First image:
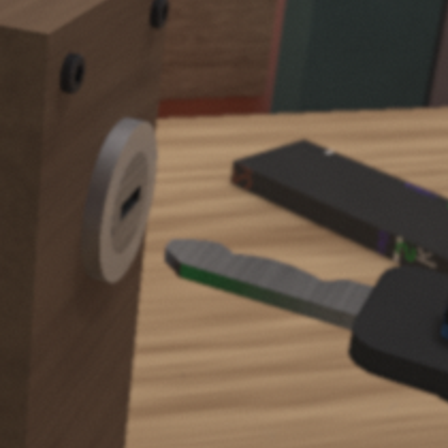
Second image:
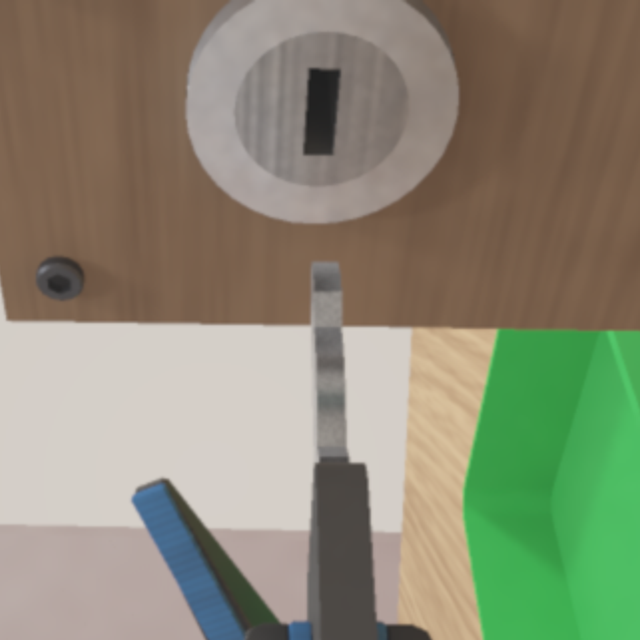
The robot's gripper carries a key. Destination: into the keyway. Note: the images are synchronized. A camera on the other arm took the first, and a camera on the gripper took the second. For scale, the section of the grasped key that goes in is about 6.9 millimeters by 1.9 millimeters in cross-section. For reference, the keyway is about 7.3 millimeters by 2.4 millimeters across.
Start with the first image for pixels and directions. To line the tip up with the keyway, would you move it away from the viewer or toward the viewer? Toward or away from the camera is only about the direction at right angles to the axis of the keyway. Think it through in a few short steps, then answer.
The first image: tip at (168, 250), keyway at (130, 202)
The second image: tip at (324, 272), keyway at (321, 113)
Let g be the gap along the axis, d the offset away from the first image's camera, and s the offset downward in the first image
s ≈ 4.4 mm
In the first image it looks 5.4 mm out along the axis: 0.96 g + 0.27 d = 5.4
In the second image it looks 11.4 mm out along the axis: 0.53 g - 0.7 d + 0.47 s = 11.4
Solving: g = 7.7 mm, d = -7.5 mm
Answer: Away
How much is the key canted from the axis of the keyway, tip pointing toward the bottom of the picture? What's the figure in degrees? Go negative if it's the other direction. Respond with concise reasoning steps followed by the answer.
Tip at (168, 250)
20 mm back along its center line: (342, 301)
If it were straight, that would be at (346, 293)
The difference has a component of 8.3 px toward the bottom of the picture
At about 9.46 px/mm, that's 8.3 / 9.46 = 0.9 mm
Its rear end leans asin(0.9 / 20) = 3° that way, so its tip points toward the top of the picture
Answer: -3
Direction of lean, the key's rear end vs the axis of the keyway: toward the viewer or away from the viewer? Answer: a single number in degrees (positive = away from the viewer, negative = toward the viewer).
-5
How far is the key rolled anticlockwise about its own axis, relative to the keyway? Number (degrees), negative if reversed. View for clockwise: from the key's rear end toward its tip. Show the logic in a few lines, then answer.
Across its tip, its midline runs from (167, 257) to (168, 242)
Matched to the keyway, that would run from (167, 257) to (169, 242)
So it's rolled about 2° anticlockwise
Answer: 2
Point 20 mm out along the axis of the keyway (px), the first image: (292, 240)
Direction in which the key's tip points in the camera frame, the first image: [-0.87, -0.23, 0.44]
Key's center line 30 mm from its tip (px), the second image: (336, 627)
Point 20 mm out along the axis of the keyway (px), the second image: (331, 289)
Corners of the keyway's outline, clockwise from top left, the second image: (308, 67), (341, 68), (333, 155), (302, 155)
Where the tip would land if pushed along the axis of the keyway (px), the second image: (320, 209)
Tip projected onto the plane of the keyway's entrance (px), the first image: (104, 234)
